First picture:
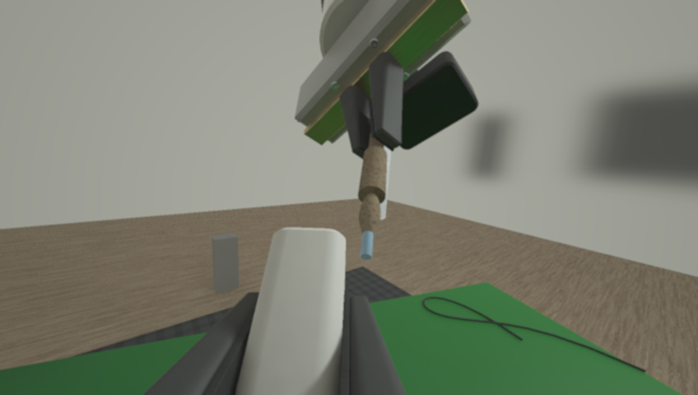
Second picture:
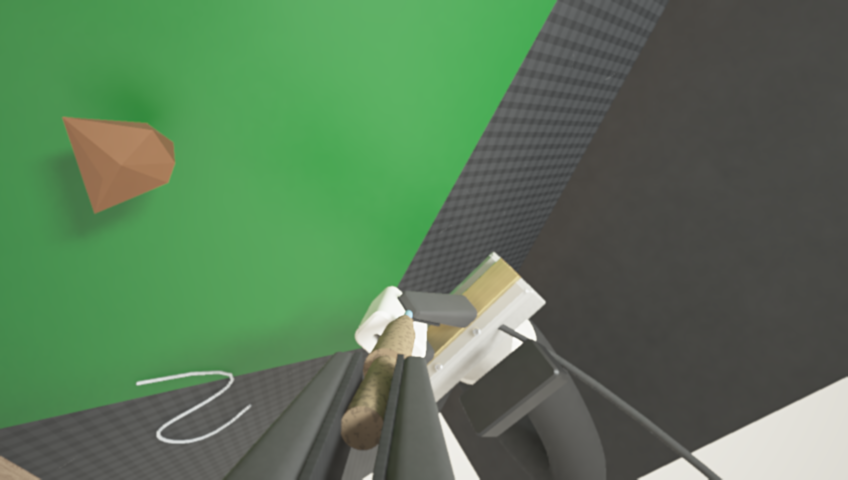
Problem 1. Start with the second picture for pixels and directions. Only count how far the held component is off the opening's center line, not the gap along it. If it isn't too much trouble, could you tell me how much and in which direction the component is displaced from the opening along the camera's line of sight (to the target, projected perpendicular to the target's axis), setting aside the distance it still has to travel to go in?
14.6 mm toward the camera
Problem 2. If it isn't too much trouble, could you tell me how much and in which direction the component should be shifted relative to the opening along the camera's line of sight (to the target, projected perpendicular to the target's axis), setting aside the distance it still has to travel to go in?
14.6 mm away from the camera
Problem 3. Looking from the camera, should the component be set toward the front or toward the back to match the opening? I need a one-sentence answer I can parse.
It should be set toward the back.
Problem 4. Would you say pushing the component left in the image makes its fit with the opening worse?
No
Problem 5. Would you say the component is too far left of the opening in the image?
No
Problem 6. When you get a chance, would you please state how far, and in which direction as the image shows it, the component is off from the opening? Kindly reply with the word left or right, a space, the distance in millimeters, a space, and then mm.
right 10.0 mm
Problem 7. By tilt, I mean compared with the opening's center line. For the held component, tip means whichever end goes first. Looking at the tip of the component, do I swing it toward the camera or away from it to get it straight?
Toward
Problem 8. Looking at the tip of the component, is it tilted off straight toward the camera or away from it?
Away
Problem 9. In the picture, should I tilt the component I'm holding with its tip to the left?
Yes
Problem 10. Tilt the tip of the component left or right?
Left
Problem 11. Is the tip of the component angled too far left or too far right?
Too far right
